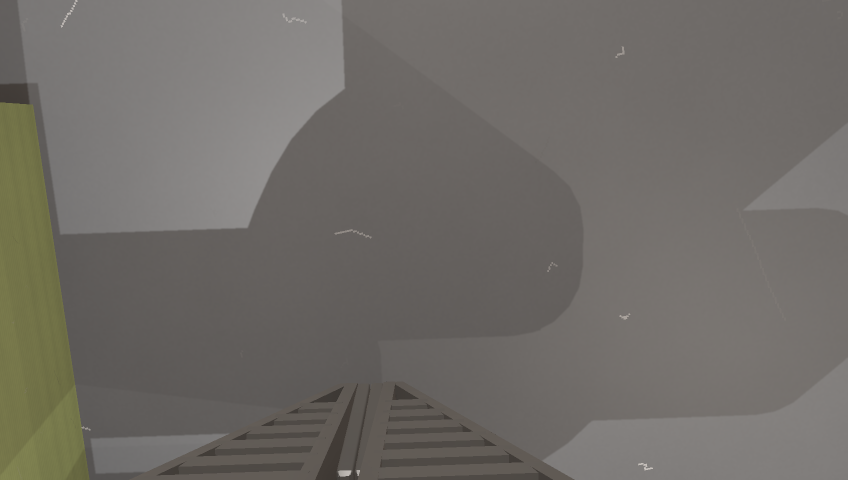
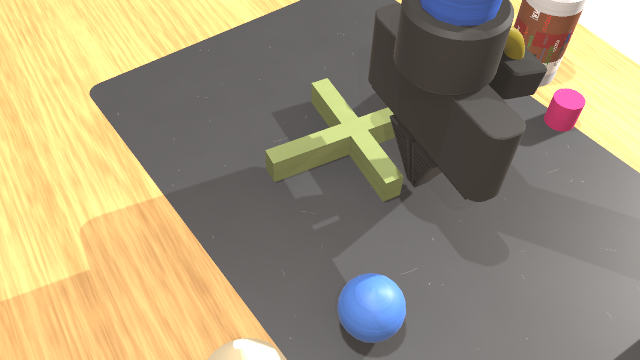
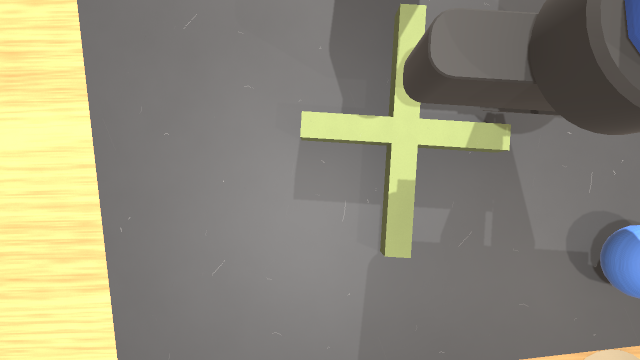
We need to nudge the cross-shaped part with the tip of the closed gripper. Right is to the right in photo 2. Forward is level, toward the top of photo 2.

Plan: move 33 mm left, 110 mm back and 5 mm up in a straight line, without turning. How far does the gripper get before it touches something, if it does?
About 12 mm
